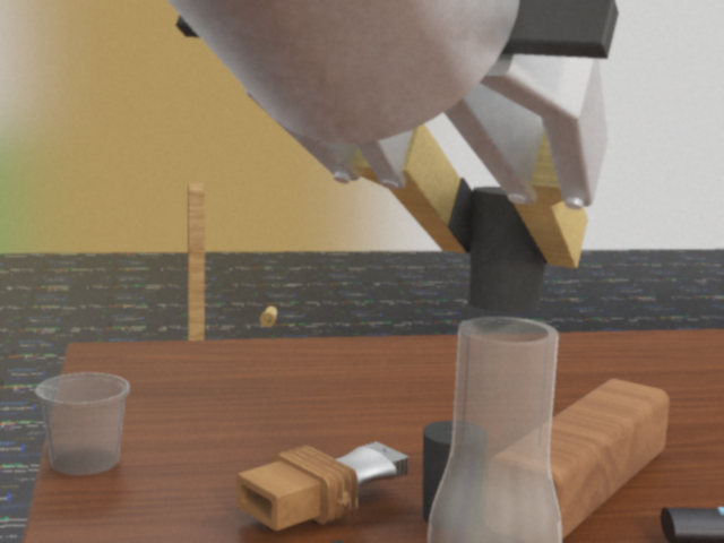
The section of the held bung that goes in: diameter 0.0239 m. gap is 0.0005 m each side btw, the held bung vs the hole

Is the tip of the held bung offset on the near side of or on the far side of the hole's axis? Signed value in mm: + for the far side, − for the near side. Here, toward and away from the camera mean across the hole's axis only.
6
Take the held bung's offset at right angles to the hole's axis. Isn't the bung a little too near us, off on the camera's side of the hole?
No
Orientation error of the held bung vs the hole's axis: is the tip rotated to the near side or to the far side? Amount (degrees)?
3° to the near side
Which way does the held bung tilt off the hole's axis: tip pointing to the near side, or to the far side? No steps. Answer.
near side
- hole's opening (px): (508,330)
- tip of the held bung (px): (503,305)
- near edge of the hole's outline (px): (507,341)
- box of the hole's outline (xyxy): [468, 319, 548, 342]
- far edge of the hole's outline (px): (508,319)
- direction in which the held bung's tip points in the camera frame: [-0.06, 0.98, 0.18]
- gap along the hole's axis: 6 mm
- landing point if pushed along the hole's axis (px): (502,324)
